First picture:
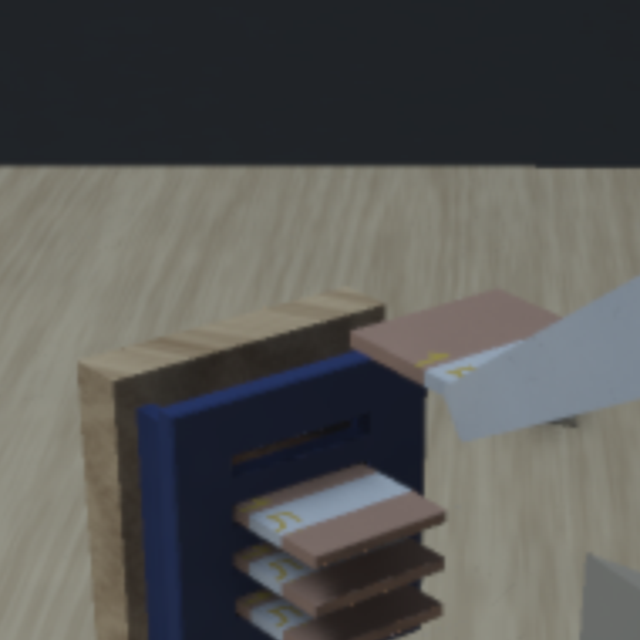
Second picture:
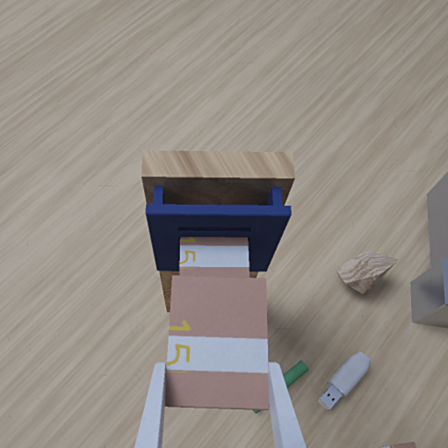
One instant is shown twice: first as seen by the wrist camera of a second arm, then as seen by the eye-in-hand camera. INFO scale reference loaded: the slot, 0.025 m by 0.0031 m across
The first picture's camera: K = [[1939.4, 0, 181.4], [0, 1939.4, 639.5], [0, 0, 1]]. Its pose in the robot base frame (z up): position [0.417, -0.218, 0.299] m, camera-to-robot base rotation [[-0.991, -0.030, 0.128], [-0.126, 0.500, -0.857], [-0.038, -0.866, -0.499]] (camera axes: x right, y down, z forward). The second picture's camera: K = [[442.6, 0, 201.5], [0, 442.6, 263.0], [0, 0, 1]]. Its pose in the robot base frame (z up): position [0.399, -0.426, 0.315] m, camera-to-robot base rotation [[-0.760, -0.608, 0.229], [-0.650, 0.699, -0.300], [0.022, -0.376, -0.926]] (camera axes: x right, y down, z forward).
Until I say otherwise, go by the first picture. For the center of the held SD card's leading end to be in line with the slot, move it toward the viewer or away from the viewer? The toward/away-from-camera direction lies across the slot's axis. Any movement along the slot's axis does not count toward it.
Away

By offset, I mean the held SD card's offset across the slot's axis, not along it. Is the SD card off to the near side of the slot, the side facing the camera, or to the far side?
near

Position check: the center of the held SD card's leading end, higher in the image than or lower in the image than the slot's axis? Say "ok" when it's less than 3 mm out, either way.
Higher

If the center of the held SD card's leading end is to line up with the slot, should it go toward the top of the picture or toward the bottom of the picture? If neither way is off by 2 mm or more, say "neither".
Down

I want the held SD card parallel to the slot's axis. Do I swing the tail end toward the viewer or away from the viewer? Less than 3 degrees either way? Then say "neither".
neither

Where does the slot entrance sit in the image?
(302, 445)

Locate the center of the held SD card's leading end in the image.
(424, 316)

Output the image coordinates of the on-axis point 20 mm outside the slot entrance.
(386, 491)

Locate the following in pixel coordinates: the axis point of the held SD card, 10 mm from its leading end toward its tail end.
(473, 340)

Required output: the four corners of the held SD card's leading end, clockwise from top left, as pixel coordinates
(349, 330), (496, 287), (496, 302), (349, 346)

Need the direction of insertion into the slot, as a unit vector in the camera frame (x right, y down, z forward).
[-0.55, -0.40, 0.73]

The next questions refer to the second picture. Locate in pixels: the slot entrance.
(215, 229)

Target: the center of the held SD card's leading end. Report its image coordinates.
(219, 277)

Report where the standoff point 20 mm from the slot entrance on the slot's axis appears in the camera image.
(215, 285)

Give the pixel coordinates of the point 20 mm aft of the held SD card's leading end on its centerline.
(217, 356)

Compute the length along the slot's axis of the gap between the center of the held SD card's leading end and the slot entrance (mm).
28.0

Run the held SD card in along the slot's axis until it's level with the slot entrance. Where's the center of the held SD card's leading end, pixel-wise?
(217, 184)

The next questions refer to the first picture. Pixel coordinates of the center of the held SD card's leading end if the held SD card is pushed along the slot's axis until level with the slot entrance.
(297, 261)
